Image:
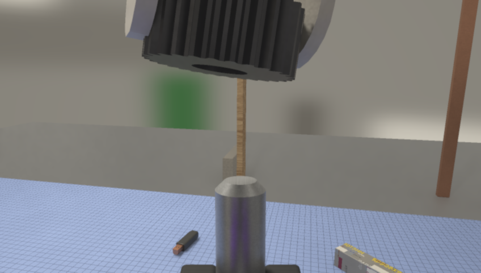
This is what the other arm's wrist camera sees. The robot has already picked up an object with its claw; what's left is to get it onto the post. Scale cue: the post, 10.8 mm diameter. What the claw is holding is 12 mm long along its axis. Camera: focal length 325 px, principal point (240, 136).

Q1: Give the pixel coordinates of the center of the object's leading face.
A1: (219, 69)

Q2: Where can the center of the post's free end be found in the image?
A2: (240, 180)

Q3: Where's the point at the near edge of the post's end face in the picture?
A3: (241, 184)

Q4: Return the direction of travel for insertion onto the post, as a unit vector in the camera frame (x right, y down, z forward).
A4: [0.00, 0.99, 0.13]

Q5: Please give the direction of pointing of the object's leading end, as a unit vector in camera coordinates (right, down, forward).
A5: [-0.14, 0.99, 0.09]

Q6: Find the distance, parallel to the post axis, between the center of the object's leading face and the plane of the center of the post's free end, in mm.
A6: 22.5 mm

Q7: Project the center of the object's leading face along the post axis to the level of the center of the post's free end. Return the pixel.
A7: (220, 181)

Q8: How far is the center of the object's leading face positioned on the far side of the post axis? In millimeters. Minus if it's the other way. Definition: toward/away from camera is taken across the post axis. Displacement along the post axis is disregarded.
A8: -1.0

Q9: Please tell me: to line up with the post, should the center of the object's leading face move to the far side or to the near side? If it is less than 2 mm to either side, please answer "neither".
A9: neither

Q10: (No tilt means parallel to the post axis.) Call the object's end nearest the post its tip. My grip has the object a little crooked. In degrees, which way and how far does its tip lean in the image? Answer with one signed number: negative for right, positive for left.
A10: 8°

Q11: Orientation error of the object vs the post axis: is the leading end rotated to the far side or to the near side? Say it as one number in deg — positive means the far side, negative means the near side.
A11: -2

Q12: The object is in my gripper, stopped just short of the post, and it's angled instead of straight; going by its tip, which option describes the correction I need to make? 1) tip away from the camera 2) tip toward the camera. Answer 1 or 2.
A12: 1

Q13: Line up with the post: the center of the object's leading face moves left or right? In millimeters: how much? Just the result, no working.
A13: 4.1 mm right

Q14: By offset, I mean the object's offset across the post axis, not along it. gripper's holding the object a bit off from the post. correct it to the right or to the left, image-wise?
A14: to the right
